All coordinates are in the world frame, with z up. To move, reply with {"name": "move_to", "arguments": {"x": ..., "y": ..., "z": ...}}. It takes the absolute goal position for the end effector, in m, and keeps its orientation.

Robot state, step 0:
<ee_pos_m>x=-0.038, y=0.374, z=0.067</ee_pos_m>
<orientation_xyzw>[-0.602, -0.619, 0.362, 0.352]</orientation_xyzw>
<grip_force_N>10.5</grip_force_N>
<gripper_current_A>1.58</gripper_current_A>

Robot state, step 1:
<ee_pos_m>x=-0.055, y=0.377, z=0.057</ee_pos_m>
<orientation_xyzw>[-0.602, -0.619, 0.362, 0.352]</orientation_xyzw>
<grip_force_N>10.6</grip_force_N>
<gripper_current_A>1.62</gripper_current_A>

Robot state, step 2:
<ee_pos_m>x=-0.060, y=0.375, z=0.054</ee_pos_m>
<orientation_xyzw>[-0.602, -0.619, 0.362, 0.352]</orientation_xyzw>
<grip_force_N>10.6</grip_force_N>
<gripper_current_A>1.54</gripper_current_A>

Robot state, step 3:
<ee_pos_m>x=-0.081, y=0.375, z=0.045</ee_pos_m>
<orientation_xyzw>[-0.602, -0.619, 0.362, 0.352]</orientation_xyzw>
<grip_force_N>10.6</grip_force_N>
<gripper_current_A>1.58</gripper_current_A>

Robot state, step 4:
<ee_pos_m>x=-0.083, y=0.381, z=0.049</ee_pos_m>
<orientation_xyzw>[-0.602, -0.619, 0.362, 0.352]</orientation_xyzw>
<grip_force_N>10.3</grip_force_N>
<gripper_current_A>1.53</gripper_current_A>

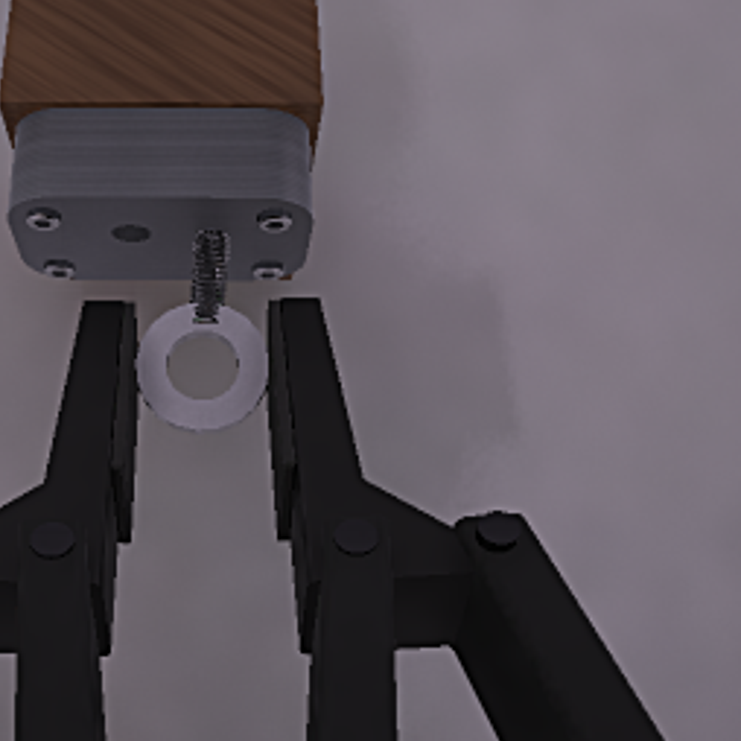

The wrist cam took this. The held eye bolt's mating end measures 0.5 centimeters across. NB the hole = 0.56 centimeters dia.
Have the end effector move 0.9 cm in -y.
{"name": "move_to", "arguments": {"x": -0.083, "y": 0.372, "z": 0.049}}
